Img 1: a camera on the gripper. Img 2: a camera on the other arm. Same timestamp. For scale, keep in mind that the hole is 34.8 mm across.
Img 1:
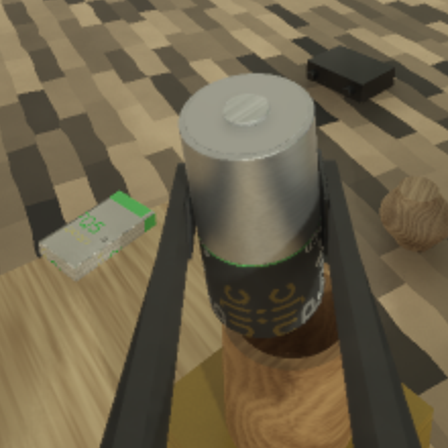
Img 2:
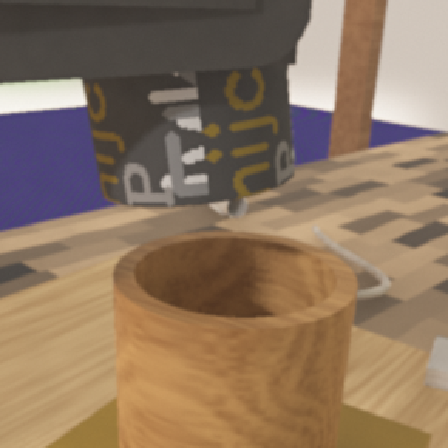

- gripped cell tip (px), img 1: (266, 284)
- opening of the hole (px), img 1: (291, 307)
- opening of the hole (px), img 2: (235, 271)
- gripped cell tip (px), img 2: (198, 182)
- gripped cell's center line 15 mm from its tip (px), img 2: (187, 91)
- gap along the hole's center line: 14.0 mm
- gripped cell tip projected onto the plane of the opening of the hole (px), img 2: (197, 257)
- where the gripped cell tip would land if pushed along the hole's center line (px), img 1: (266, 321)

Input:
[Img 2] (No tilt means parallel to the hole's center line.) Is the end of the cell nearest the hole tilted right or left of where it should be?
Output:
right

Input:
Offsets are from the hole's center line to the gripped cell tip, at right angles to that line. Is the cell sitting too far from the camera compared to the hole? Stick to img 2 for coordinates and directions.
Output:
Yes

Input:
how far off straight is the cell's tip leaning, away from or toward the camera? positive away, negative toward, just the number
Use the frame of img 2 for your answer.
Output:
-2.3°

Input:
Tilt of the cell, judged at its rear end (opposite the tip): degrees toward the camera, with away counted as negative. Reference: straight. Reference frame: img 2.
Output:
-2.3°

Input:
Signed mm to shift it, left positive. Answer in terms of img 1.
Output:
-7.3 mm
